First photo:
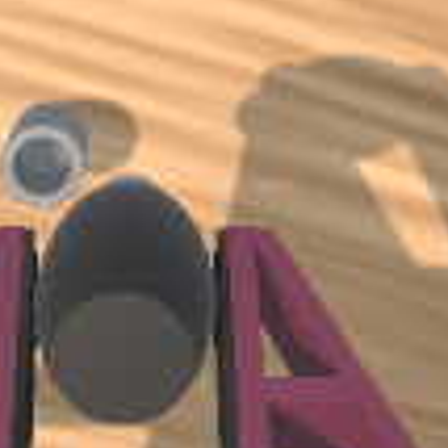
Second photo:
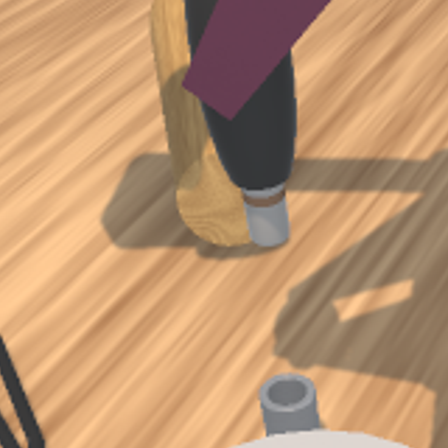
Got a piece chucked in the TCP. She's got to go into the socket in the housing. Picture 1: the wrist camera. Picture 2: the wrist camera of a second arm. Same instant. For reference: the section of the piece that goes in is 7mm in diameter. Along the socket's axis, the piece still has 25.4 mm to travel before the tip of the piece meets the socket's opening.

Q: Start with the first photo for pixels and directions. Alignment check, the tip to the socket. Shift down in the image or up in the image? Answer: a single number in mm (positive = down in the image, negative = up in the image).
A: +1.7
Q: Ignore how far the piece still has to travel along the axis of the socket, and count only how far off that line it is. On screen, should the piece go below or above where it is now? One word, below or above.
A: below
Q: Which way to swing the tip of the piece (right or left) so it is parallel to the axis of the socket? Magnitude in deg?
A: left, 1 deg
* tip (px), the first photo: (130, 205)
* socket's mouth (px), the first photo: (41, 166)
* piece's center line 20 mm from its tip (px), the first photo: (127, 261)
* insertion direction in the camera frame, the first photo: [0.00, -0.22, 0.98]
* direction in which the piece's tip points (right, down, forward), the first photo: [0.02, -0.22, 0.98]
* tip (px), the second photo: (270, 234)
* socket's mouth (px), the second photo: (287, 390)
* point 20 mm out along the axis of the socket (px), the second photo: (272, 300)
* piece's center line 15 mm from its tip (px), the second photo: (256, 150)
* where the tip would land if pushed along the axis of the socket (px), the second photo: (287, 351)
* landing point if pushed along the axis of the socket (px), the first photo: (129, 153)
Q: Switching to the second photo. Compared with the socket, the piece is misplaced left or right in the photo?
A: Right
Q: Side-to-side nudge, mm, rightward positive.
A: -1.2 mm
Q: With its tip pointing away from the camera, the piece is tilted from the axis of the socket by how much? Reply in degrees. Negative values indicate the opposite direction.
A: +1
